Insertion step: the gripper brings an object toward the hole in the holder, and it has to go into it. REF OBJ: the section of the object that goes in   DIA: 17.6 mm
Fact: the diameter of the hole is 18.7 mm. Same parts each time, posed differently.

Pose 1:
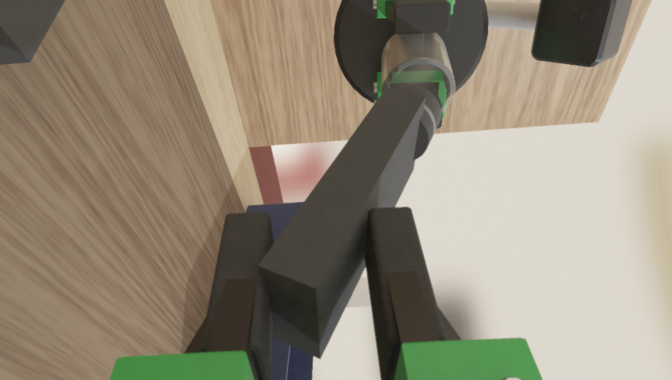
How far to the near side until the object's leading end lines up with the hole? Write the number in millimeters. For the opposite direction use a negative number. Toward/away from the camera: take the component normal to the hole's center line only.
0.7
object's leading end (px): [413, 110]
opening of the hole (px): [418, 92]
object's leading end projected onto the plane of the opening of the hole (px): [411, 95]

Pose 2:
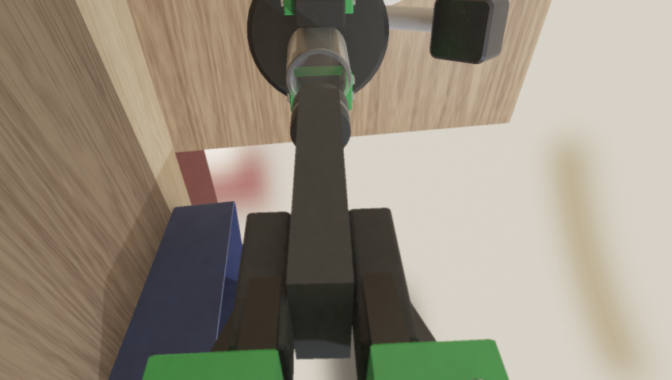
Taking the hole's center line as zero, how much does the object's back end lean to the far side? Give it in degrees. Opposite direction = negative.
0
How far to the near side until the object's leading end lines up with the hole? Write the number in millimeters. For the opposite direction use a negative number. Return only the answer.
0.1
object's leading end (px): [320, 106]
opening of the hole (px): [318, 80]
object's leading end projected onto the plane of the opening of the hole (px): [318, 80]

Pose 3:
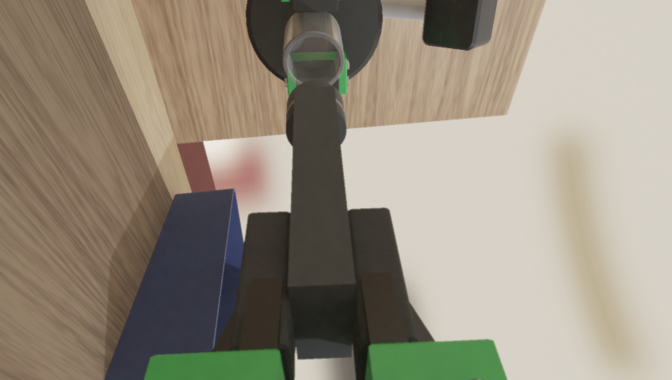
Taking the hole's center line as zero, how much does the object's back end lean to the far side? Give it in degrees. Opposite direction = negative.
0
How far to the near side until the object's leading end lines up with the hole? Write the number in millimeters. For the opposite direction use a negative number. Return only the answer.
0.0
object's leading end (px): [315, 104]
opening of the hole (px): [313, 62]
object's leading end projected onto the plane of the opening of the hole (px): [313, 62]

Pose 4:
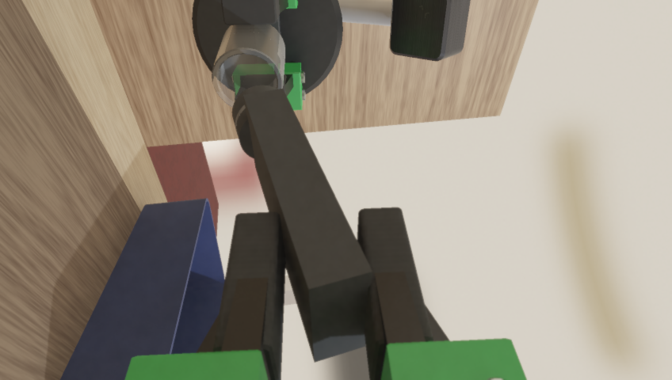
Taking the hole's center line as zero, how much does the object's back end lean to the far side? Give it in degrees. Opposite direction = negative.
-5
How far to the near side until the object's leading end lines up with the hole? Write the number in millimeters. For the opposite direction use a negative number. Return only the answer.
2.0
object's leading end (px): [260, 110]
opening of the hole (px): [247, 82]
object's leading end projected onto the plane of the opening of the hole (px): [263, 91]

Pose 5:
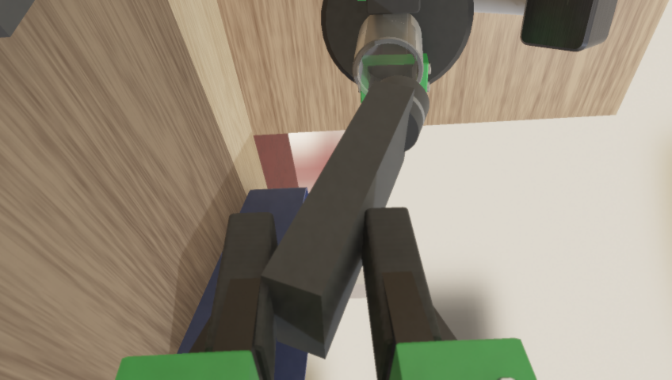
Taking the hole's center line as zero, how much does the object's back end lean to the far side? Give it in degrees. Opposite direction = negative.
1
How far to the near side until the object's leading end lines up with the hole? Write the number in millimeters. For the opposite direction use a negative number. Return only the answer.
2.2
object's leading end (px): [400, 100]
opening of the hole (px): [387, 71]
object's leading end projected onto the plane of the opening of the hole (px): [401, 78]

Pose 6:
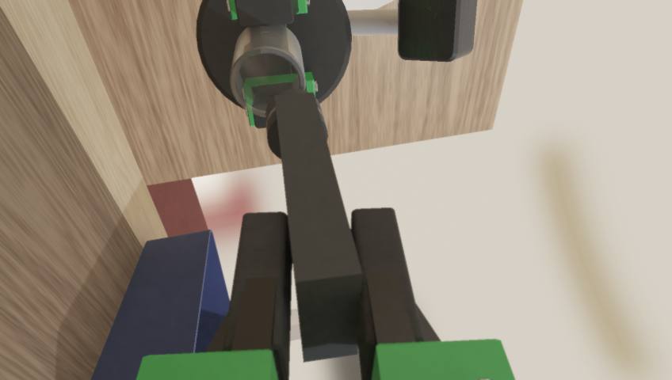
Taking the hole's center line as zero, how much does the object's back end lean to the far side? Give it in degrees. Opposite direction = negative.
1
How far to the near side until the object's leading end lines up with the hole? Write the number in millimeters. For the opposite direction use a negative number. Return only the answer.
9.2
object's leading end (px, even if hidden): [293, 113]
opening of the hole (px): [268, 84]
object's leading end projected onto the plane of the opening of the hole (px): [293, 111]

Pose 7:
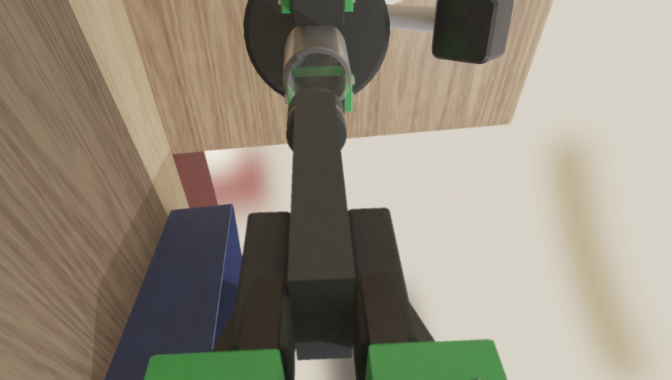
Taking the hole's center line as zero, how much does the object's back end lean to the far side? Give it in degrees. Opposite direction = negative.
-2
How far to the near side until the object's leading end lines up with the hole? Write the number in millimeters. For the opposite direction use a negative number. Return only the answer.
4.5
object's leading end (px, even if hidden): [315, 111]
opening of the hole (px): [317, 80]
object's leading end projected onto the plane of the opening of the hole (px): [314, 93]
